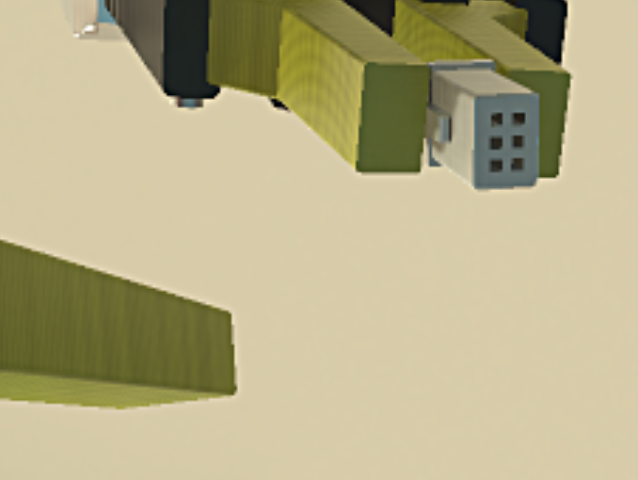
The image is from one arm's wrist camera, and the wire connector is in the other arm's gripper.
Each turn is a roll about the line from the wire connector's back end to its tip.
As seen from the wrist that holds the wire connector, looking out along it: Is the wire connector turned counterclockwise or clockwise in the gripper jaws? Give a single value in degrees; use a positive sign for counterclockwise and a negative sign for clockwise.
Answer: -4.7
